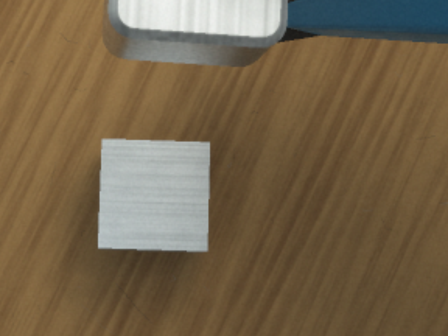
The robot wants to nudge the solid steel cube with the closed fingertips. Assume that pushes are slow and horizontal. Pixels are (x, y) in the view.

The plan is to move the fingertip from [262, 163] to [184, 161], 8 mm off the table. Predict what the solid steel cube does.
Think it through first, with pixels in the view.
In the view, it goes mostly left.
The center of mass is at [153, 197].
The push's line passes above the center of mass.
Pushing left, above the center of mass, turns it counterclockwise.
Answer: It slides, and turns counterclockwise by about 10° (seen from above).
